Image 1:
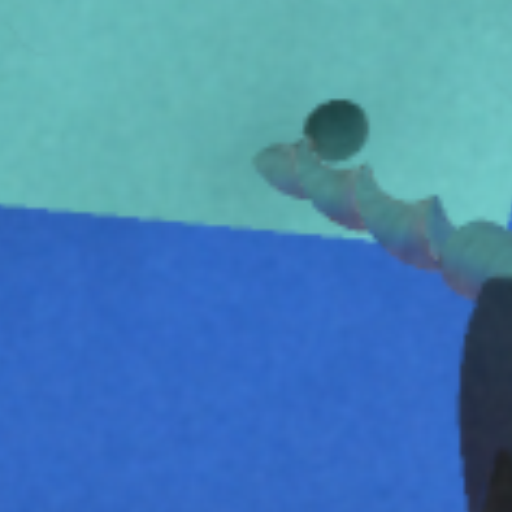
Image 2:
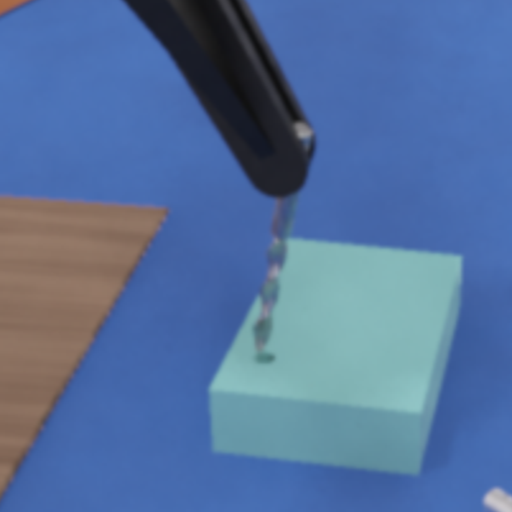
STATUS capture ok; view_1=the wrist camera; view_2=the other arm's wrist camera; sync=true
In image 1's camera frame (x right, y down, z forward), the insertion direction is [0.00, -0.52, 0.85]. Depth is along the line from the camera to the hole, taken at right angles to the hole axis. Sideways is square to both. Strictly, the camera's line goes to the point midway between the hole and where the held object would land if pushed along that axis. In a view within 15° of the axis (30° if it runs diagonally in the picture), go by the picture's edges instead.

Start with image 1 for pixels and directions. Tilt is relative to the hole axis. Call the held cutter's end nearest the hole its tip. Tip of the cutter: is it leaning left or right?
Left.
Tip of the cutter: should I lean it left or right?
Right.
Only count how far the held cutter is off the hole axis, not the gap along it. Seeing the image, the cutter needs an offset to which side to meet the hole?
The right
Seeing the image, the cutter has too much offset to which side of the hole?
The left
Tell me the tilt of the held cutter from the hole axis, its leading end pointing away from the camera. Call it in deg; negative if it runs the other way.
6
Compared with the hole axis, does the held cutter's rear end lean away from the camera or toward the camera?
toward
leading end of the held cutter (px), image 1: (280, 156)
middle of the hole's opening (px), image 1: (335, 131)
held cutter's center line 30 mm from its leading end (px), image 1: (484, 262)
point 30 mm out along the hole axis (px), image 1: (432, 348)
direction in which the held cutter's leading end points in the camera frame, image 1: [-0.19, -0.33, 0.92]
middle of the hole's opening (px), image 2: (263, 358)
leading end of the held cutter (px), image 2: (258, 345)
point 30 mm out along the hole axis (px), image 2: (259, 219)
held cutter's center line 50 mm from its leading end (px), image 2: (298, 138)
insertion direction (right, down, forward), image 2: [-0.05, 0.86, 0.52]
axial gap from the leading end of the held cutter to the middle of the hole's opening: 0.6 mm
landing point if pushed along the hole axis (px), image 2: (258, 348)
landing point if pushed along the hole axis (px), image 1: (279, 153)
